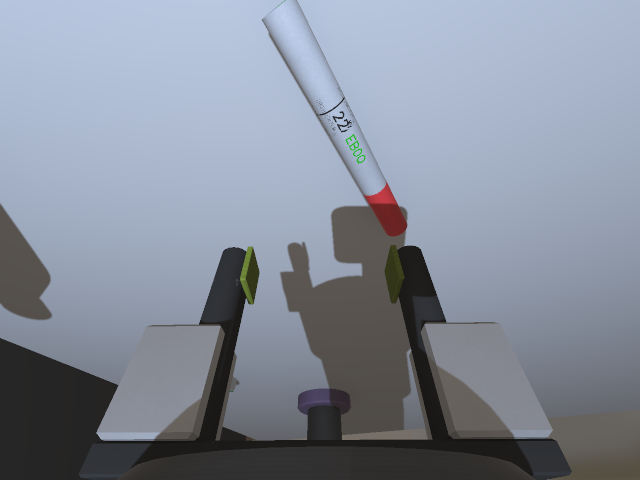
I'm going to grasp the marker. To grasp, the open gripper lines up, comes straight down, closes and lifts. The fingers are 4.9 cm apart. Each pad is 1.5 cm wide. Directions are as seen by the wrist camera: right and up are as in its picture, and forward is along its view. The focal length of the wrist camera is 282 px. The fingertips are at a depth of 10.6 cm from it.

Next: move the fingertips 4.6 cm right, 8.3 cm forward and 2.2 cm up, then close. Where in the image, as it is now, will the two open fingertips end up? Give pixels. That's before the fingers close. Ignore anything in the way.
(352, 217) and (426, 217)

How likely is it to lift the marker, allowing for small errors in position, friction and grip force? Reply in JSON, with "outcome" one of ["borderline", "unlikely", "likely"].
{"outcome": "borderline"}

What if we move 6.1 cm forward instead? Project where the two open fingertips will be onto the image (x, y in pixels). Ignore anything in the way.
(279, 252) and (362, 251)

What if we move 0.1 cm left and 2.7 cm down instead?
(253, 332) and (383, 331)

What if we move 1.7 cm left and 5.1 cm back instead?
(112, 277) and (361, 274)

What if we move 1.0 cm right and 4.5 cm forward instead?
(294, 253) and (385, 252)
